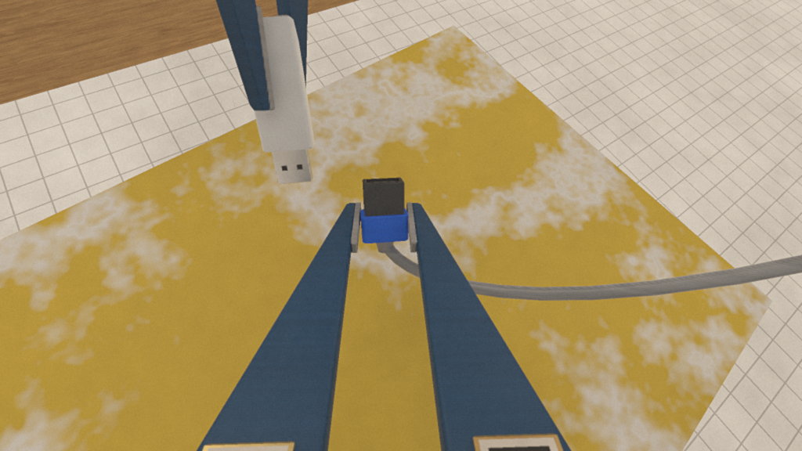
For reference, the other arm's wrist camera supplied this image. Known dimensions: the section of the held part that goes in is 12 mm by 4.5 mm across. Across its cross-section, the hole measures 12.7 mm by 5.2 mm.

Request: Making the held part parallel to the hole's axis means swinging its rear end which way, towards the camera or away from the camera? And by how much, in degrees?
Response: away, 2°

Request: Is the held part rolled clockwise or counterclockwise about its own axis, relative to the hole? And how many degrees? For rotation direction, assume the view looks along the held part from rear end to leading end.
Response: clockwise, 3°

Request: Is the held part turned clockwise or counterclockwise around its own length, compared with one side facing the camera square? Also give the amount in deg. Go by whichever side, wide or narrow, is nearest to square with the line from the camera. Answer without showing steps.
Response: clockwise, 12°

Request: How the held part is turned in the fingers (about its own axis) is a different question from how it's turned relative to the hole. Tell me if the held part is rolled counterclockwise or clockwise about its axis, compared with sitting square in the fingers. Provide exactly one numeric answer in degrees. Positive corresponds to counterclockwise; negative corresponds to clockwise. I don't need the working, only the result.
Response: 24

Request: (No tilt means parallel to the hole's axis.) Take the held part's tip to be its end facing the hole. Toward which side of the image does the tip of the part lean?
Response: Right

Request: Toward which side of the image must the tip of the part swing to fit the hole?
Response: Left
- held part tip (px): (296, 181)
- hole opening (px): (382, 180)
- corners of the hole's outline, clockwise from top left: (366, 179), (398, 178), (400, 181), (366, 182)
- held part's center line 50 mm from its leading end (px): (266, 23)
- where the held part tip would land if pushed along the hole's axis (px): (296, 186)
